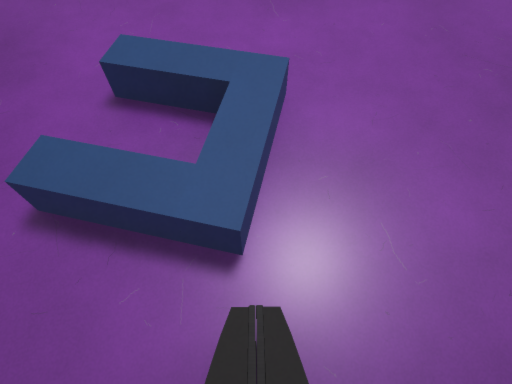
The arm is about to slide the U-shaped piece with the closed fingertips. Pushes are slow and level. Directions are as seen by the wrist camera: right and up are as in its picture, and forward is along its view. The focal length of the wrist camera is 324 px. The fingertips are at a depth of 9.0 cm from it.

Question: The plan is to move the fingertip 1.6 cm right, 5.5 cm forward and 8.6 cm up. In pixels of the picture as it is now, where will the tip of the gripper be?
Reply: (292, 84)

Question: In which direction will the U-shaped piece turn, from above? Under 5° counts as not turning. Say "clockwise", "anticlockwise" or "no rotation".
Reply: no rotation
